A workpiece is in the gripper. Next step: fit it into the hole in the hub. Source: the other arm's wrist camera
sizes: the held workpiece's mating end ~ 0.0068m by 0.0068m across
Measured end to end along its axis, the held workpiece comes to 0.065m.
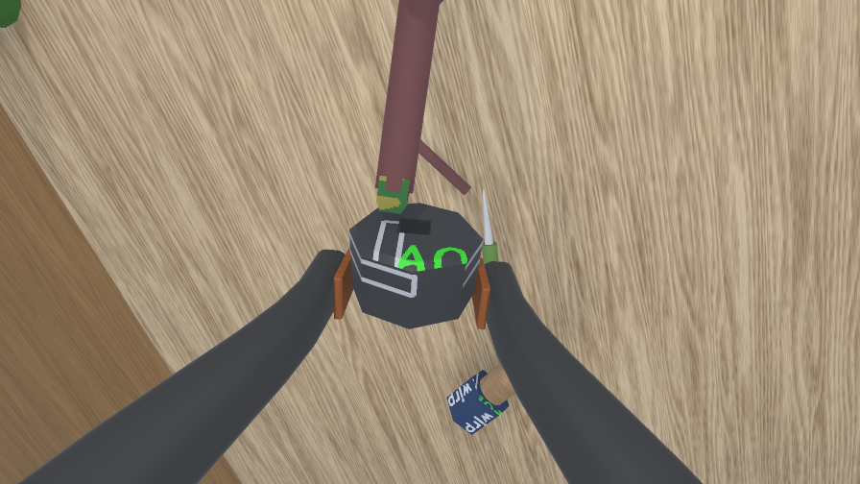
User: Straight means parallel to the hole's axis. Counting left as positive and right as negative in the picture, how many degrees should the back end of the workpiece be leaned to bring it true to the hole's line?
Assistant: 6°
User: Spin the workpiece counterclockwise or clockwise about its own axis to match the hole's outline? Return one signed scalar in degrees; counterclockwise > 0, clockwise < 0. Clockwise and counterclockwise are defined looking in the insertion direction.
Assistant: 1
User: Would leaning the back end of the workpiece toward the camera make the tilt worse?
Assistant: No
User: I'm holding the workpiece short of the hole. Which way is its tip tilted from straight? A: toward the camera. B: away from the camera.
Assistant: A
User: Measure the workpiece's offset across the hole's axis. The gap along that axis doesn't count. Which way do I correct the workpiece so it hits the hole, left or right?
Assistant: right
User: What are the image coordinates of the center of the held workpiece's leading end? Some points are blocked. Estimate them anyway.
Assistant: (391, 211)
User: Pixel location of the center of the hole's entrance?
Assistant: (414, 225)
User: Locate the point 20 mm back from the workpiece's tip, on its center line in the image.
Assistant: (402, 124)
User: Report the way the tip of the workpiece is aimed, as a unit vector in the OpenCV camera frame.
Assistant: [-0.15, 0.98, 0.14]
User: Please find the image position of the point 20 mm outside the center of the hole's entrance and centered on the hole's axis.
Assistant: (419, 143)
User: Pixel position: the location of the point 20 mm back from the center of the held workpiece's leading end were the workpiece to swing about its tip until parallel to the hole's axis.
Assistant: (393, 126)
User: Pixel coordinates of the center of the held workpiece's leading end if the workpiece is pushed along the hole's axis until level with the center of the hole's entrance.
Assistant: (390, 222)
